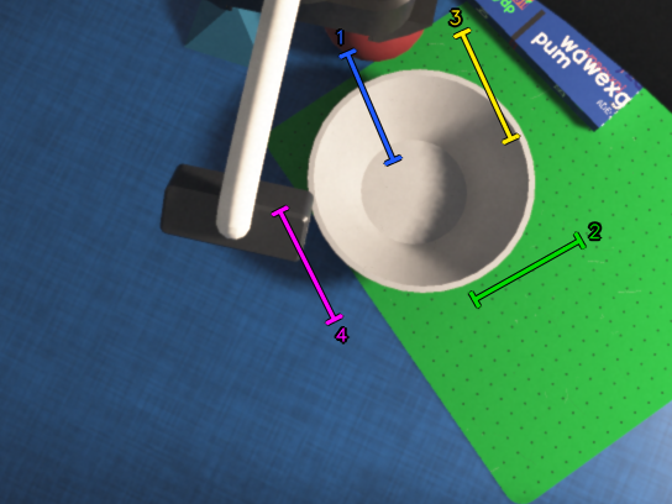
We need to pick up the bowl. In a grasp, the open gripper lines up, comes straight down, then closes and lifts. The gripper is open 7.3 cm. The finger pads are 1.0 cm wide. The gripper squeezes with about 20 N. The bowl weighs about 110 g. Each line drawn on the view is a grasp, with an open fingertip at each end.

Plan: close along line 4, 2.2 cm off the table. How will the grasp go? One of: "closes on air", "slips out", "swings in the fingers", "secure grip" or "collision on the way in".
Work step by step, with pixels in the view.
Open fingertips: [280, 211] and [334, 319]
Way in: clear.
Between the pads: nothing. They close 1.0 cm to the side of it.
Answer: closes on air
